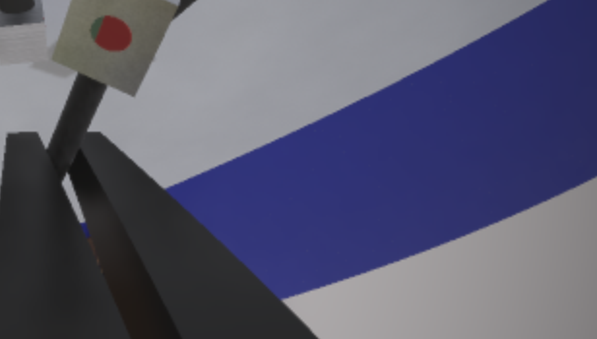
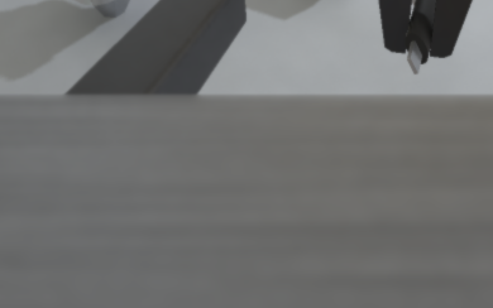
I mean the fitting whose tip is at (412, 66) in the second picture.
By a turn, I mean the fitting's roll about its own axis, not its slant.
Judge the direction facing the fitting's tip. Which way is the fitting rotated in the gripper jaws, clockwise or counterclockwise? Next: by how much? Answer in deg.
30° counterclockwise
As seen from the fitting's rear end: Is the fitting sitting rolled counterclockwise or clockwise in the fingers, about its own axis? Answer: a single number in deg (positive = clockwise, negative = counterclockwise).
30
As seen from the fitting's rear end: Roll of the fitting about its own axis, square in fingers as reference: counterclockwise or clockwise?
Clockwise
